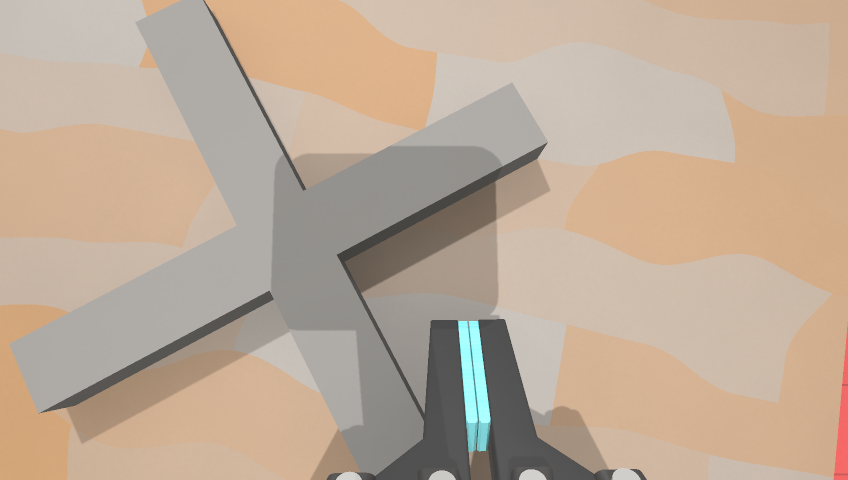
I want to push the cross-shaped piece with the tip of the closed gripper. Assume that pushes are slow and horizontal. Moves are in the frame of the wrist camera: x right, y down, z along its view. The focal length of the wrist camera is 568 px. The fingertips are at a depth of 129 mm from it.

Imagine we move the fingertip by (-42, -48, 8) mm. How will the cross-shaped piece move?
It slides, and turns counterclockwise by about 20° (seen from above).
